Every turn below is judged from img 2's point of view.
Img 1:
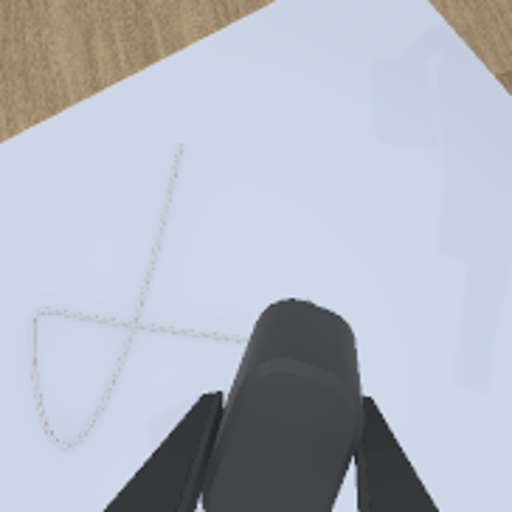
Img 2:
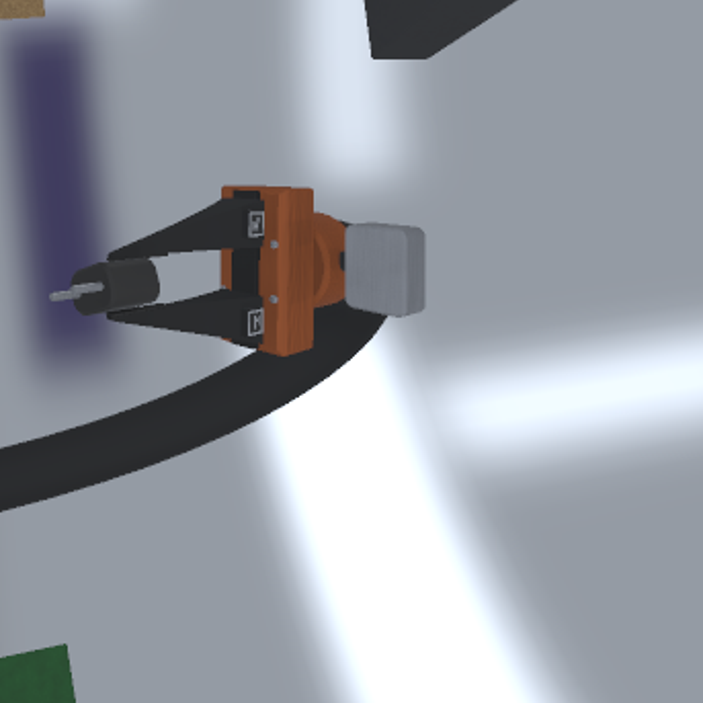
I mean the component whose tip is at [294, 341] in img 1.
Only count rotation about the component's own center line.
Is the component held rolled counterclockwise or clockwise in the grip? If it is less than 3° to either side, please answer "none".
Counterclockwise
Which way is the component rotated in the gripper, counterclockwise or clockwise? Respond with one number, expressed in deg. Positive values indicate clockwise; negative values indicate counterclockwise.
-20.2
